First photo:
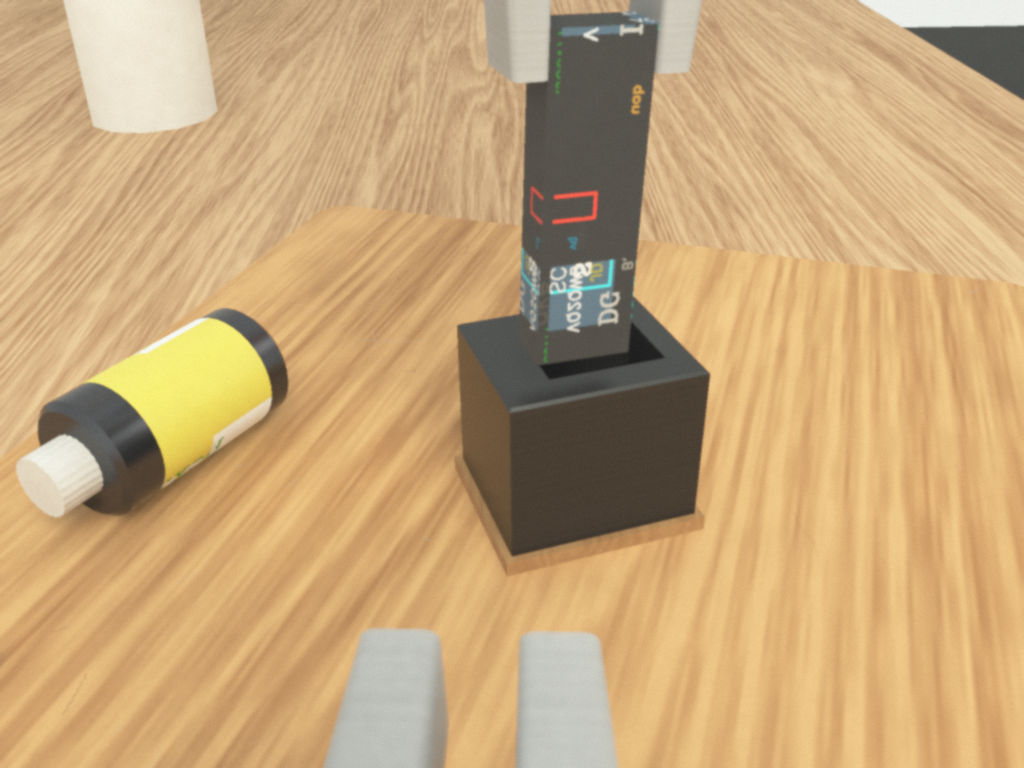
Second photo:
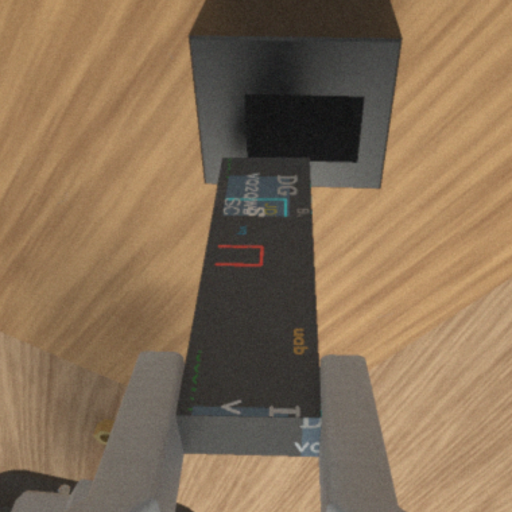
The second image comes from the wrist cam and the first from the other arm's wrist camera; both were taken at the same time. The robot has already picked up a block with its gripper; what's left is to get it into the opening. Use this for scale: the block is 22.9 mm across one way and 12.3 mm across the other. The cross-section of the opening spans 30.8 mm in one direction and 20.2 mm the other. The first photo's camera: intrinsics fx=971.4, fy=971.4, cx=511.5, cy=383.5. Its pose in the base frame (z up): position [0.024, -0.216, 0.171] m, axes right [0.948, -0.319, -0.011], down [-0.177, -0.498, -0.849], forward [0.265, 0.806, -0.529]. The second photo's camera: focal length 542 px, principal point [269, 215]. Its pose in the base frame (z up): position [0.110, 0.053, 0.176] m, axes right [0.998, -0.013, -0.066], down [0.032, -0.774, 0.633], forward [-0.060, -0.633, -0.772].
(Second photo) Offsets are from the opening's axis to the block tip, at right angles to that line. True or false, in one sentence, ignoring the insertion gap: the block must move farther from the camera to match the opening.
False, it must not move farther from the camera.
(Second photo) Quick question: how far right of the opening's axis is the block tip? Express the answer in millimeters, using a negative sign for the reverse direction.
-8.8
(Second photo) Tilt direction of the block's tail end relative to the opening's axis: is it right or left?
right
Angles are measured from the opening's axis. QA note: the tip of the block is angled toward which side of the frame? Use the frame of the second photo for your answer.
Left
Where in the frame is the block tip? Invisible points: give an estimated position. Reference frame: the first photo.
[572, 346]
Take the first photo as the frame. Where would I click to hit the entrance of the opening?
[592, 349]
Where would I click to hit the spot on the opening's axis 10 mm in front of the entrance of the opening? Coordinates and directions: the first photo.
[593, 314]
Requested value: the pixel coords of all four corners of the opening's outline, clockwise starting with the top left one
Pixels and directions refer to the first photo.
[521, 340], [631, 321], [665, 357], [549, 379]
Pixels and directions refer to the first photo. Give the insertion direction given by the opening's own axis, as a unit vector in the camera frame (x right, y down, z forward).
[0.01, 0.85, 0.53]
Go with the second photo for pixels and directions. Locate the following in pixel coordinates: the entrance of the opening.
[303, 129]
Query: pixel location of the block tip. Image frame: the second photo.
[266, 176]
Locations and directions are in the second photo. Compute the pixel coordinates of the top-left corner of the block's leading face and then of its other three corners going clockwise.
[222, 157], [309, 157], [308, 195], [225, 194]
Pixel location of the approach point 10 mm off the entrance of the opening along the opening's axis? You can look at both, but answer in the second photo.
[302, 149]
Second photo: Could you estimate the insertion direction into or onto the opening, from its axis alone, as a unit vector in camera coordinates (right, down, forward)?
[0.07, -0.63, 0.77]
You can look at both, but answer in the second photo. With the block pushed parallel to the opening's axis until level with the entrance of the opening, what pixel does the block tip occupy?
[268, 160]
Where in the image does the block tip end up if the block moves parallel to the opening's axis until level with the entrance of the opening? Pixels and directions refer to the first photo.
[572, 375]
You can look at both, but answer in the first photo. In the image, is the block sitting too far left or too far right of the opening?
Left
